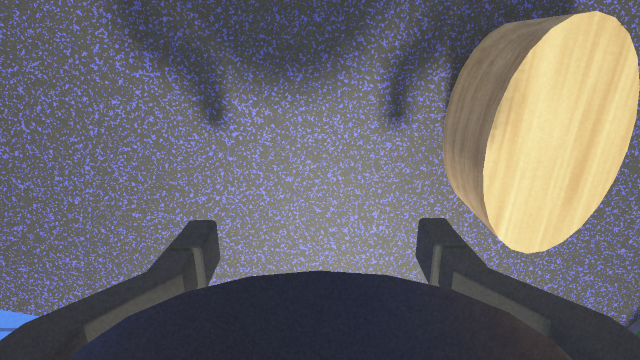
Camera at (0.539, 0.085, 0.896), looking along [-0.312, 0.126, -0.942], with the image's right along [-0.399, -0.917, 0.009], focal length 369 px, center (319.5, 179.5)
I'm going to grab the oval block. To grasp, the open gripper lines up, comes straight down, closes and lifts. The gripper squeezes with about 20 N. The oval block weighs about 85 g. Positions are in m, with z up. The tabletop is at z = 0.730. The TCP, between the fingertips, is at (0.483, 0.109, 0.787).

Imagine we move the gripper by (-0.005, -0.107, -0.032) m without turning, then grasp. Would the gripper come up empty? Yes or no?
Yes

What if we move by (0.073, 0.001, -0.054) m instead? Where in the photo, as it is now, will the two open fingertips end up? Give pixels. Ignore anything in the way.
(162, 33) and (323, 32)

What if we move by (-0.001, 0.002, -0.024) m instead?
(231, 214) and (397, 212)
